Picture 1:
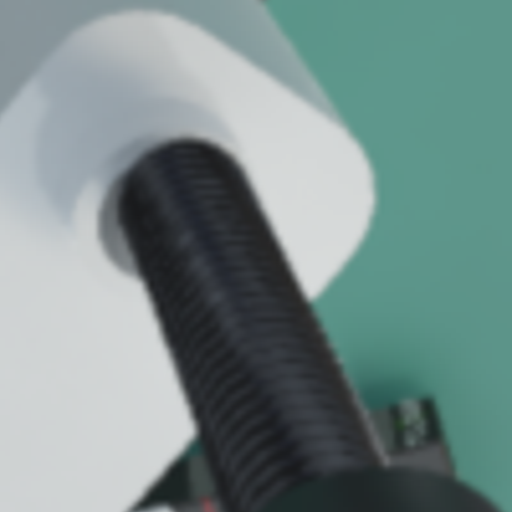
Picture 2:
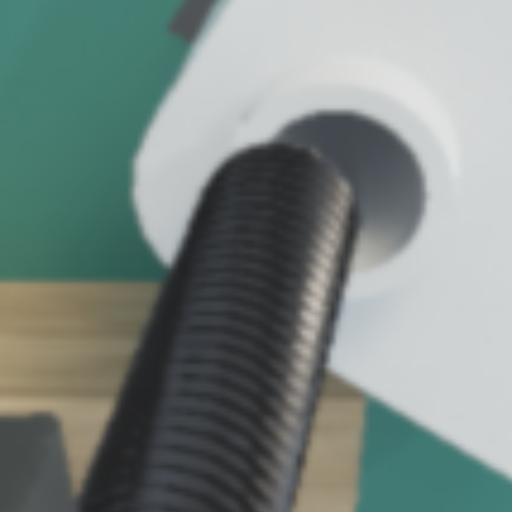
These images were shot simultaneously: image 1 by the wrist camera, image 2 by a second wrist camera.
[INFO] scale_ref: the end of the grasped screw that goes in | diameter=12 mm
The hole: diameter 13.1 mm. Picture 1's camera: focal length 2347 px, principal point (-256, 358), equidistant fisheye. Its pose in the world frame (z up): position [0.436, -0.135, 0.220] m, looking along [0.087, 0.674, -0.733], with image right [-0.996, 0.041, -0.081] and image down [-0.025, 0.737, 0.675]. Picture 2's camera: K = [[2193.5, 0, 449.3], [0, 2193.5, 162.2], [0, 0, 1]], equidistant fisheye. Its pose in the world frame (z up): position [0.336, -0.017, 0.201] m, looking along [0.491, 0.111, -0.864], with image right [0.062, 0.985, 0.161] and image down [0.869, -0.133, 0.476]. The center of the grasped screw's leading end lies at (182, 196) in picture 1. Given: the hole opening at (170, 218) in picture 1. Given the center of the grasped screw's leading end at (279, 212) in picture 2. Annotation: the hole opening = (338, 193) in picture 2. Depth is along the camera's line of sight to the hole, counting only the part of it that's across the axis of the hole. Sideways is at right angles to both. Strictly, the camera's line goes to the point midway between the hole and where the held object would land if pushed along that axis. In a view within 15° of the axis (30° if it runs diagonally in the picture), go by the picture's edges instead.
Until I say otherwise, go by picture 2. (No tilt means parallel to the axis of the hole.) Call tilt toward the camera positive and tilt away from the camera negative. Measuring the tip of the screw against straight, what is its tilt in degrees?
+2°
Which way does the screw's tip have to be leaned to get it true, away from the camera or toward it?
Away
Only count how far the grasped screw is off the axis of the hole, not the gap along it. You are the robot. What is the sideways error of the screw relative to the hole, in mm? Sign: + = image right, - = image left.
-3.7 mm
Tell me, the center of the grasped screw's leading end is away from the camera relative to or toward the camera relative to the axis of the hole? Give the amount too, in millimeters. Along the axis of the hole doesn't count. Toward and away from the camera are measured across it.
Away, 1.3 mm
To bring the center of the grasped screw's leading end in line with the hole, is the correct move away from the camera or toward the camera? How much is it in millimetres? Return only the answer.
Toward, 1.3 mm
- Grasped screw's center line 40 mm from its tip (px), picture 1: (289, 449)
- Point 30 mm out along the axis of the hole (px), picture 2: (289, 374)
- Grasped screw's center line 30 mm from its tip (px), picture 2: (213, 419)
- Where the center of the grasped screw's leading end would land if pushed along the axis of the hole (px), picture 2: (285, 194)
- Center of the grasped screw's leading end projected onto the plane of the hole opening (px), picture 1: (173, 178)
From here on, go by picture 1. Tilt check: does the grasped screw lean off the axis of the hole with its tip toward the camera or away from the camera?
Away
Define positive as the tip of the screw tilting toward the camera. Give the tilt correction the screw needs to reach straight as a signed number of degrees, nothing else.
2
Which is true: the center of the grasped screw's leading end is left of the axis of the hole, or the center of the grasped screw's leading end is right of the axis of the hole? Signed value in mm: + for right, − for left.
+1.8
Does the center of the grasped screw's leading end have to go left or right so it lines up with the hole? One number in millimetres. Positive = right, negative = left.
-1.8
